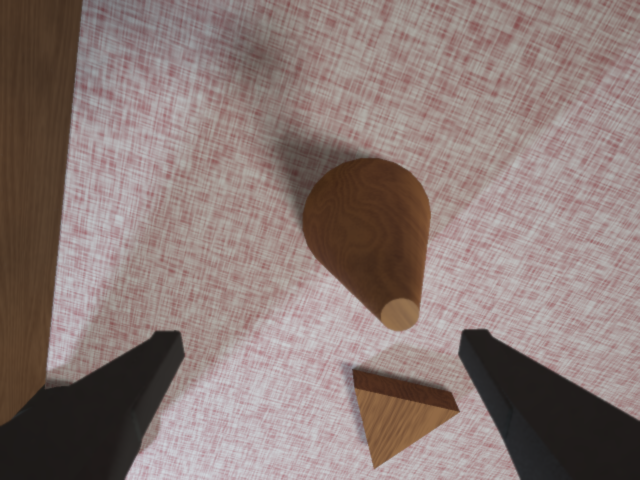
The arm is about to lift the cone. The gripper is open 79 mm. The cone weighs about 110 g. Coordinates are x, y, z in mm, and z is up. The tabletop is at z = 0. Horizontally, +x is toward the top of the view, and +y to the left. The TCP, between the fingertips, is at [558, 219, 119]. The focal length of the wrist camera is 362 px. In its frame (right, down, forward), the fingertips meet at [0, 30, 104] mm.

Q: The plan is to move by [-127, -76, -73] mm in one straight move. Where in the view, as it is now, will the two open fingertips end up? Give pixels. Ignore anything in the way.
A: [381, 439] and [512, 438]

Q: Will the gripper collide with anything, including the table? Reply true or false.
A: false

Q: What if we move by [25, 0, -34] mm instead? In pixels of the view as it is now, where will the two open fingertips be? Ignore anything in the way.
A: [207, 223] and [434, 222]

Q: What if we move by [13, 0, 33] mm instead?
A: [113, 396] and [531, 395]
